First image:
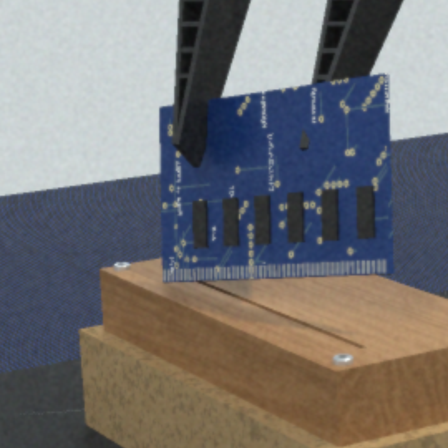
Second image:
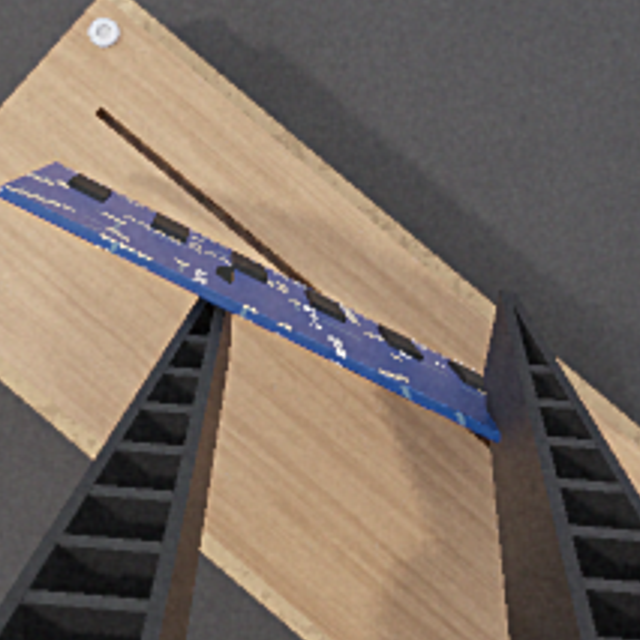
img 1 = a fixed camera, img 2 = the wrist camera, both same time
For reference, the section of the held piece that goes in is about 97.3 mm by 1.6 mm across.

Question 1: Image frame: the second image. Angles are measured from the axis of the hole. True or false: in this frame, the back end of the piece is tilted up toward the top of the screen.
False
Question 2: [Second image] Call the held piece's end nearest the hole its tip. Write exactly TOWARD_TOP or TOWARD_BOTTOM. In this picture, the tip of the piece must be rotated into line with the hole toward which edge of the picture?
TOWARD_BOTTOM
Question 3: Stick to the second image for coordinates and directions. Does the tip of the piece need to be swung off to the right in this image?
Yes.
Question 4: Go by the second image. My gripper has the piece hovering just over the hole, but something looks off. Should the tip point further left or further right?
Further right.
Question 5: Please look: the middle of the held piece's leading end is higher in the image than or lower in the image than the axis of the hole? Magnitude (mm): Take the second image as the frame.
lower, 3 mm
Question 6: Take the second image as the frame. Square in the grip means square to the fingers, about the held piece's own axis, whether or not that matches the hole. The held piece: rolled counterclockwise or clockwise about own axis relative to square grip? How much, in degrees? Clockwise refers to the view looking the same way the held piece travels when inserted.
clockwise, 23°
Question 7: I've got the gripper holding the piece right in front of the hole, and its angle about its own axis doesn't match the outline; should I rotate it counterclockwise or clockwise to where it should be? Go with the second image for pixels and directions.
Rotate it 14° clockwise.
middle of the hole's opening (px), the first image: (273,311)
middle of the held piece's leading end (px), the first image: (270,278)
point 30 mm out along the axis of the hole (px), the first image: (268,210)
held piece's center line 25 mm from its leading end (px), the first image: (268,192)
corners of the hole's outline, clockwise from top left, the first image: (196,282), (202,281), (362,345), (356,346)
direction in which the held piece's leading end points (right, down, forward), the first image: [0.02, 1.00, -0.04]
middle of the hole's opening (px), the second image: (297,279)
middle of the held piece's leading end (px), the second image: (306,291)
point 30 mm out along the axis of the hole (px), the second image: (298,261)
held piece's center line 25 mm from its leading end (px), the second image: (317,316)
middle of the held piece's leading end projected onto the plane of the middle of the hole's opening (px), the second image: (305,295)
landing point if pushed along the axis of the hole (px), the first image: (272,308)
